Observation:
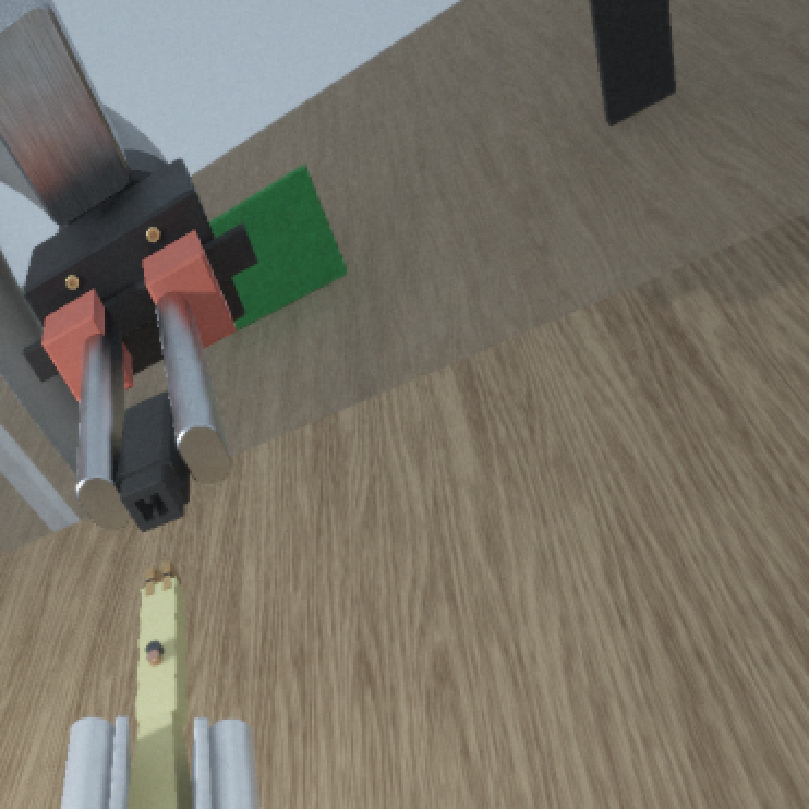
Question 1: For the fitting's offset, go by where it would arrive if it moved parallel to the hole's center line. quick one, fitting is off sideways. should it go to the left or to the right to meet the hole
to the left

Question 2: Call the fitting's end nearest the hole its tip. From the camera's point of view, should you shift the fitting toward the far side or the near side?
The far side

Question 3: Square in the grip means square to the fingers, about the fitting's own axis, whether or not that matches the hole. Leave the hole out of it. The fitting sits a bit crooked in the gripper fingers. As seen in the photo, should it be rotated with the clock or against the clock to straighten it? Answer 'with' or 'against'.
with

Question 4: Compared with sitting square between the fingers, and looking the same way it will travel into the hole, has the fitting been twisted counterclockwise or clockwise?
counterclockwise

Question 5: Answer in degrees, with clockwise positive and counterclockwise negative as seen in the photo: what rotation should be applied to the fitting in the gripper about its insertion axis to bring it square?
+26°
